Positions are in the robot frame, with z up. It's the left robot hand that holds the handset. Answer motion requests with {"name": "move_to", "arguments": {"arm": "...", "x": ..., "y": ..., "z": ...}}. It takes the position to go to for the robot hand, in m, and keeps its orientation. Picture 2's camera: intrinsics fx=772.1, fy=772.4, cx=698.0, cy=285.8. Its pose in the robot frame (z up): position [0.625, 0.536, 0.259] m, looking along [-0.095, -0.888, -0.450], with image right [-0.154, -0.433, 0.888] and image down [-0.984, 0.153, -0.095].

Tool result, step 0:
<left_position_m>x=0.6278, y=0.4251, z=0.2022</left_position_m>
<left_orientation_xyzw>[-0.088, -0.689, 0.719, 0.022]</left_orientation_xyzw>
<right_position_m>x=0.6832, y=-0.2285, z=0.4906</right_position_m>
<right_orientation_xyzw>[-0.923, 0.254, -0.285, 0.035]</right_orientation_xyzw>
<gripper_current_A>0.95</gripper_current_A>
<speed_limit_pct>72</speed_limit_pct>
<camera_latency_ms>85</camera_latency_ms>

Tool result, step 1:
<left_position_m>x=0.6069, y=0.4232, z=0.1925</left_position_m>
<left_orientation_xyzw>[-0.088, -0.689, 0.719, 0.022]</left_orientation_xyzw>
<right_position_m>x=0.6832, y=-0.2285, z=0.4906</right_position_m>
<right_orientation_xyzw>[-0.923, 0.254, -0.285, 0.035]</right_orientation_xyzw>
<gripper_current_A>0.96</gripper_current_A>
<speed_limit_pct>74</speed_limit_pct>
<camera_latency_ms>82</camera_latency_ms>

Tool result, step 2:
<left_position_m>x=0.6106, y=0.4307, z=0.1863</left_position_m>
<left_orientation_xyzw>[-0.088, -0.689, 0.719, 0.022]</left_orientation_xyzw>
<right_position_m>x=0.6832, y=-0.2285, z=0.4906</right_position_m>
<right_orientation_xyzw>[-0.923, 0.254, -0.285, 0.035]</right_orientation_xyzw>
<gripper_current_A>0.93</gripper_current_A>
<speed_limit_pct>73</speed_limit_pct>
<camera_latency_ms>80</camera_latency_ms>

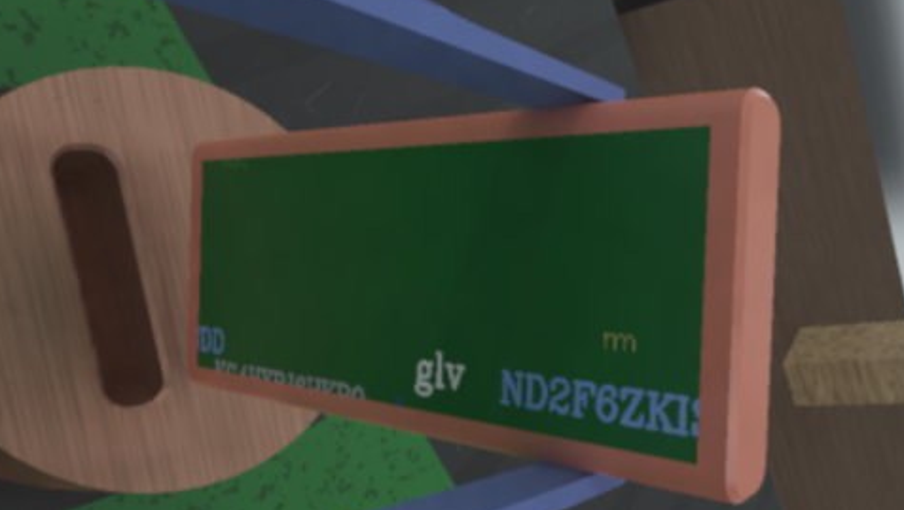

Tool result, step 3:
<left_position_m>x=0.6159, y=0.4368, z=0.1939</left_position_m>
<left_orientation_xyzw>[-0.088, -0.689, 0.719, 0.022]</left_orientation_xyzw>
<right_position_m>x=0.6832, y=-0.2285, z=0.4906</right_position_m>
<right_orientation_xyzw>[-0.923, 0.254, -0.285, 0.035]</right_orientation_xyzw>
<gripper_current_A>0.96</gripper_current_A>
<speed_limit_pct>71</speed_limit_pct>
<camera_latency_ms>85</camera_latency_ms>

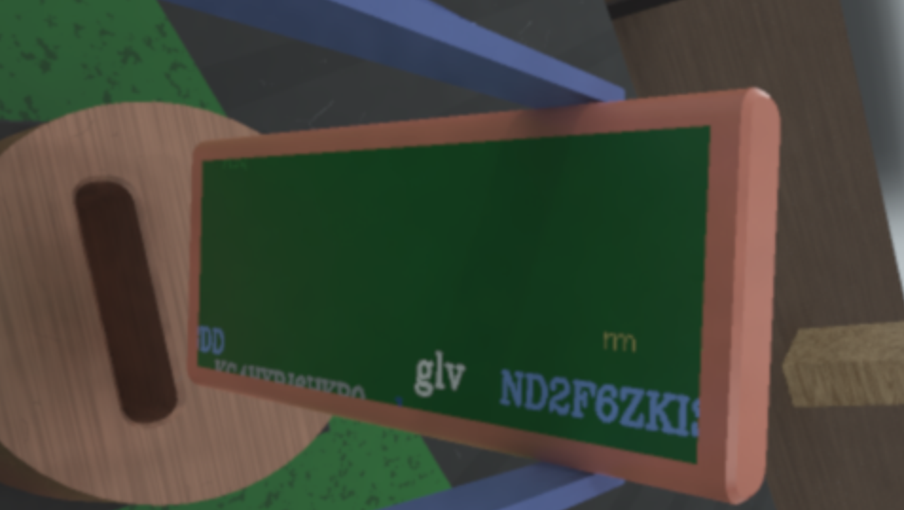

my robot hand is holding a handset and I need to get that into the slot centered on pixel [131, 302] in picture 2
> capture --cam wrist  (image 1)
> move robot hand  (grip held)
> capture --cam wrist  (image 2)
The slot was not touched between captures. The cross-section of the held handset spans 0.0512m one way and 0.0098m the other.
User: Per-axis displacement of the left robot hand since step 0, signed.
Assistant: x=-0.0119, y=0.0117, z=-0.0083
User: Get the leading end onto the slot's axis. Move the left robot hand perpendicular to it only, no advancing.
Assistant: {"name": "move_to", "arguments": {"arm": "left", "x": 0.6104, "y": 0.4435, "z": 0.1939}}
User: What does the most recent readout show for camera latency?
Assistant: 85 ms
